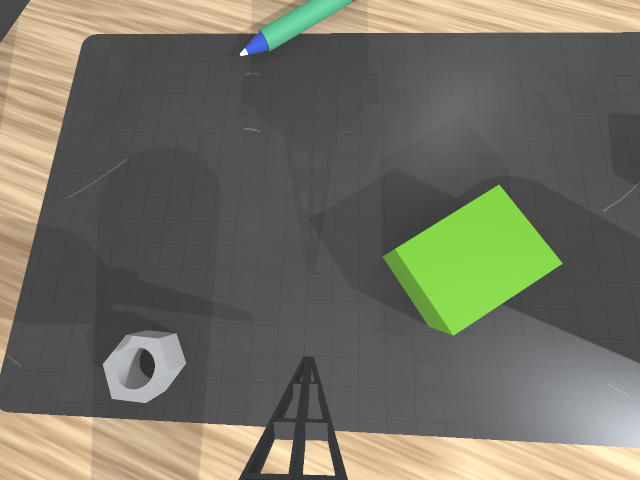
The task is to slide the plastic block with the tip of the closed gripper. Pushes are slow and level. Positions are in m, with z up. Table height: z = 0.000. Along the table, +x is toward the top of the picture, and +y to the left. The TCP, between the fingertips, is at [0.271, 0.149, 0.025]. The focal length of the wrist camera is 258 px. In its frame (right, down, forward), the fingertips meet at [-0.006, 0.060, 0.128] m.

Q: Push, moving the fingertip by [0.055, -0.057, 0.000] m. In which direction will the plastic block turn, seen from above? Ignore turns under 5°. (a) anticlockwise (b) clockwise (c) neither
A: b

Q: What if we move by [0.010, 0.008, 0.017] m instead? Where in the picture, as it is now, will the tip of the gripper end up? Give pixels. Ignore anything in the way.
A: [287, 346]
